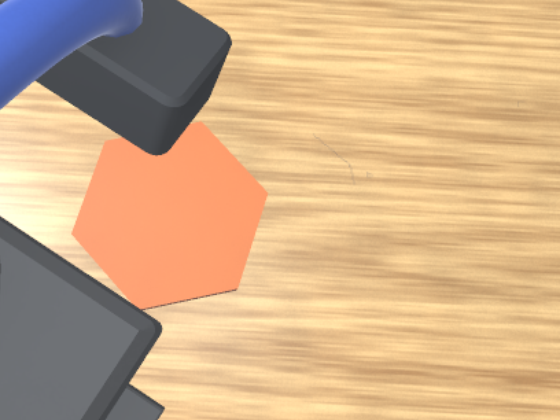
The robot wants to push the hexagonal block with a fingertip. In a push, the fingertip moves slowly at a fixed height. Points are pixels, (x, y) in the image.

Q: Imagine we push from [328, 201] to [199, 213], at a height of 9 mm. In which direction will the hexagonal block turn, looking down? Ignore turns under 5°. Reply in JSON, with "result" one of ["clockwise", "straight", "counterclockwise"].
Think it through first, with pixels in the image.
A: In the image, it goes mostly left.
The center of mass is at [171, 216].
The push's line passes through the center of mass.
Pushing left, through the center of mass, slides it with almost no turn.
Answer: {"result": "straight"}
